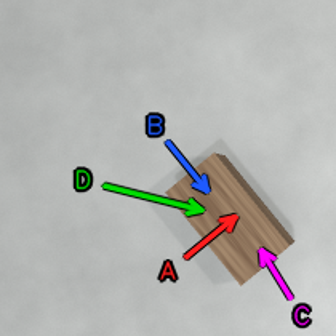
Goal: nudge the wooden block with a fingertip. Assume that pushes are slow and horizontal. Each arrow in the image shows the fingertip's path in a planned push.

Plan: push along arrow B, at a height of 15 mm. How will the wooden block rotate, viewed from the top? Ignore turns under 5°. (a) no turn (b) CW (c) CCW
a
